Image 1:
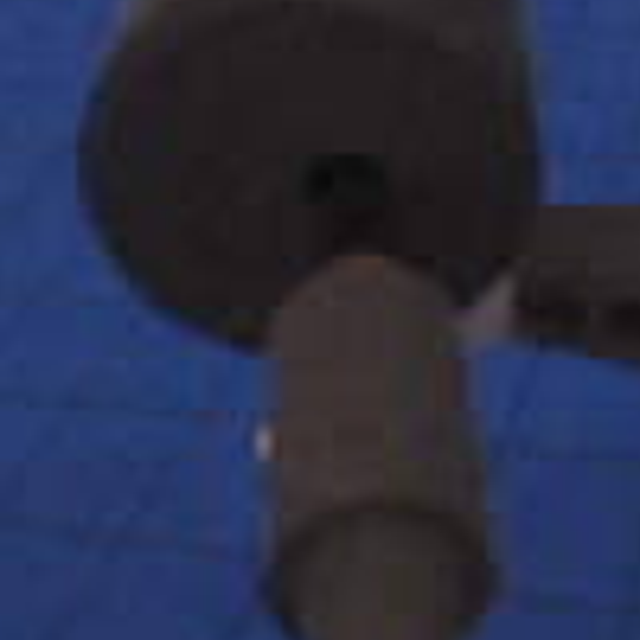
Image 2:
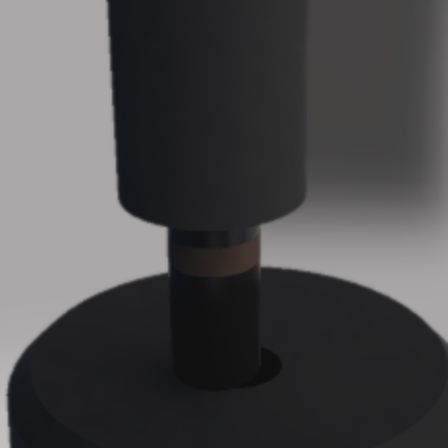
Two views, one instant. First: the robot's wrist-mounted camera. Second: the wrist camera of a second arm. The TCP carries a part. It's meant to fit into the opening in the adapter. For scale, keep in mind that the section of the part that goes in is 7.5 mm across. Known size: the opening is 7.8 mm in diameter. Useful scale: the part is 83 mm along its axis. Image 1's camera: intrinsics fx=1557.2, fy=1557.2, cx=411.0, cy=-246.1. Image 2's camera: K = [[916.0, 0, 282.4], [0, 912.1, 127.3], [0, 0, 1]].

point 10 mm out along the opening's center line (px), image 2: [238, 256]
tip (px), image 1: [358, 210]
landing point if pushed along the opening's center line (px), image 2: [216, 370]
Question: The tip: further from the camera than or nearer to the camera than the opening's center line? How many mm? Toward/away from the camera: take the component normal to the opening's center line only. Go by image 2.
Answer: 1.0 mm nearer
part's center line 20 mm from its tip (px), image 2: [211, 145]
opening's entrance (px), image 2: [237, 364]
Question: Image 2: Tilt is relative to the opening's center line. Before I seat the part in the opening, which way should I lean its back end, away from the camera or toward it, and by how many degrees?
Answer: Away from the camera, by 3.7 degrees.
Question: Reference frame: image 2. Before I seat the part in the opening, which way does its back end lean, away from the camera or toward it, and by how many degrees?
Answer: Toward the camera, by 3.7 degrees.
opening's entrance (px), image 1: [346, 191]
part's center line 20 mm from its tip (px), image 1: [367, 380]
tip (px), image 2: [216, 366]
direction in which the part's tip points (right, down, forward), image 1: [-0.07, -0.36, 0.93]
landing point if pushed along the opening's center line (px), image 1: [358, 207]
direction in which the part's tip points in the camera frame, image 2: [-0.01, 0.95, 0.32]
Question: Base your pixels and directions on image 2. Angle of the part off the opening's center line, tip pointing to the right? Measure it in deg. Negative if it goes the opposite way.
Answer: 1.1
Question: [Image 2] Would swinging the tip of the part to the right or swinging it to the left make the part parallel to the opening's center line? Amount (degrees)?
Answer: 1.1° left
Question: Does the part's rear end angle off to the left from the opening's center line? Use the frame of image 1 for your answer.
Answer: no
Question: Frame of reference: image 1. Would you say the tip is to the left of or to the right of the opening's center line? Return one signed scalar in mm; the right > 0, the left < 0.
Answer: 1.2
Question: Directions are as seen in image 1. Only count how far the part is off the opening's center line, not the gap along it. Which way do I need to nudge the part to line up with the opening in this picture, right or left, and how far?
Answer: Left, 1.2 mm
